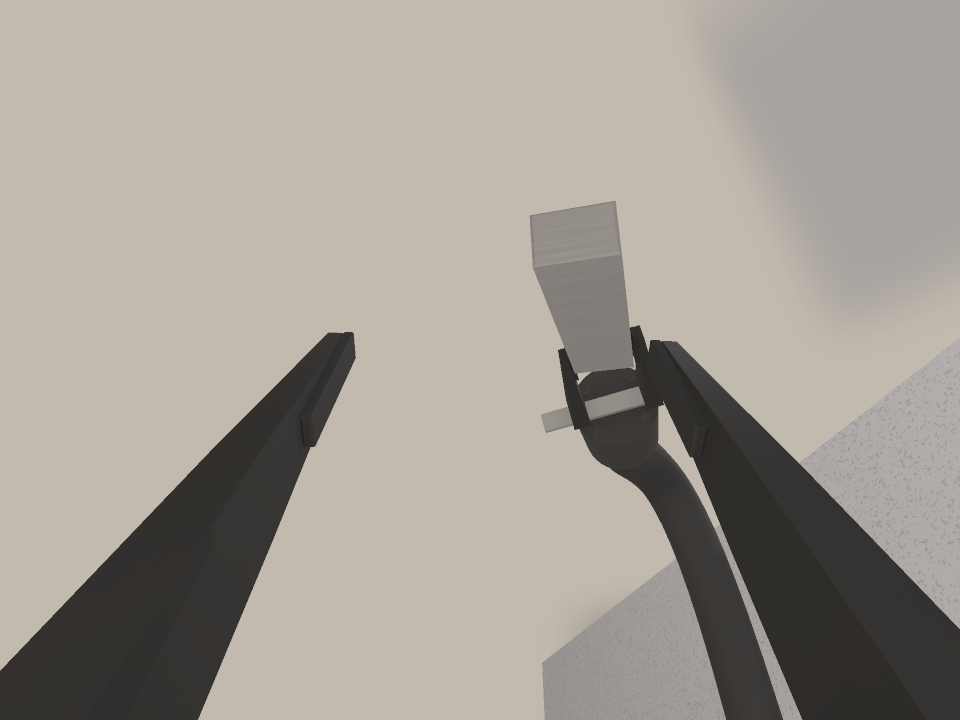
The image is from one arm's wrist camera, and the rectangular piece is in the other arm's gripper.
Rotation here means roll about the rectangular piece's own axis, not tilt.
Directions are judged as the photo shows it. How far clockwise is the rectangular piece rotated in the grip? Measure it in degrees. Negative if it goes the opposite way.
11.2
